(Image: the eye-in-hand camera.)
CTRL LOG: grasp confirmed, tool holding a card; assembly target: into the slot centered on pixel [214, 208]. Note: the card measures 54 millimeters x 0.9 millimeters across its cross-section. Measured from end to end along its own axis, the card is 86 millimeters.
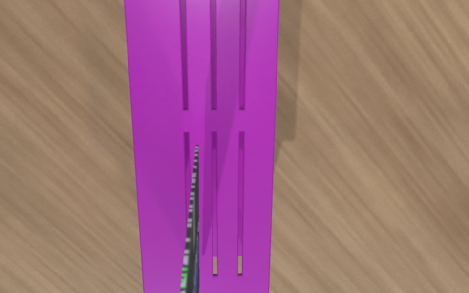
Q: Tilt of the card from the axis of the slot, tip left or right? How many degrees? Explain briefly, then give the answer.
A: Tip at [197, 220]
30 mm back along its center line: [193, 281]
If it were straight, that would be at [194, 275]
The difference has a component of 1.8 px left
At about 3.7 px/mm, that's 1.8 / 3.7 = 0.5 mm
Its rear end leans asin(0.5 / 30) = 1° that way, so its tip points right
=> 1 degree right
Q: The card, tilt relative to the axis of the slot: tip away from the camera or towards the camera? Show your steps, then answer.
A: Tip at [197, 220]
30 mm back along its center line: [193, 281]
If it were straight, that would be at [194, 275]
The difference has a component of 6.4 px away from the camera
At about 3.08 px/mm, that's 6.4 / 3.08 = 2.1 mm
Its rear end leans asin(2.1 / 30) = 4° that way, so its tip points towards the camera
=> Towards
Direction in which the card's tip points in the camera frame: [-0.02, -0.44, 0.90]
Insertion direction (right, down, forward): [-0.04, -0.37, 0.93]
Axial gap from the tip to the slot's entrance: 7.4 mm
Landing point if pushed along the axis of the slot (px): [198, 208]
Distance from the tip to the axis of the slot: 5.4 mm
